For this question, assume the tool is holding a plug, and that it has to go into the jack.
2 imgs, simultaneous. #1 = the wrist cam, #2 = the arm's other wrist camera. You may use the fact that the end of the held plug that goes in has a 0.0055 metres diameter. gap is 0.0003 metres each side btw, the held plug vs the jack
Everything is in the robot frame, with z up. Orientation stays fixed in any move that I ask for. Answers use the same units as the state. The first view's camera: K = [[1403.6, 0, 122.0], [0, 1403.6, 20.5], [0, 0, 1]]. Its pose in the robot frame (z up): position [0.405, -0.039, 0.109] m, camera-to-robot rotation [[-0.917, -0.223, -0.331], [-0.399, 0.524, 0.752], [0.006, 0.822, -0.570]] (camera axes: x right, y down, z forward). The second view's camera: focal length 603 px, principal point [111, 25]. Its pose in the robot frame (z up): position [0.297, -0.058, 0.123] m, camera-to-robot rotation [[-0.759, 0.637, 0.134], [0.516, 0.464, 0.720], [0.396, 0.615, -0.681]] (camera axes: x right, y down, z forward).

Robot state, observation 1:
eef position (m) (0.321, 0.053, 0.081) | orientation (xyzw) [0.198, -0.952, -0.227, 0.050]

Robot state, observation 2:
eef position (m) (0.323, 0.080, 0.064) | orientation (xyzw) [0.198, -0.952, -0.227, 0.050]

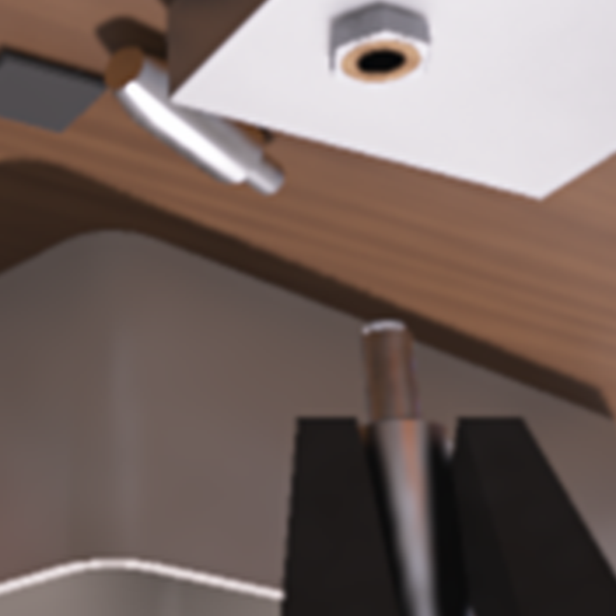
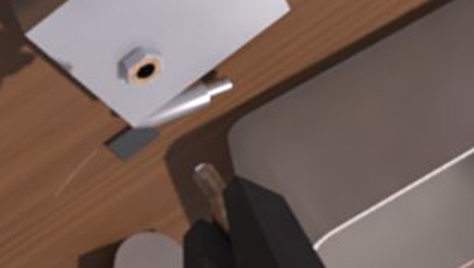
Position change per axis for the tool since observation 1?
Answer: (0.002, 0.027, -0.017)

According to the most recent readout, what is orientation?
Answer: [0.198, -0.952, -0.227, 0.050]

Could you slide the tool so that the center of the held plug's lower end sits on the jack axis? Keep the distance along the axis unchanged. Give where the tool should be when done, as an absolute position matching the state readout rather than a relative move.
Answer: (0.321, 0.077, 0.064)

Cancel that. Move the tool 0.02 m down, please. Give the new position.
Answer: (0.323, 0.080, 0.044)
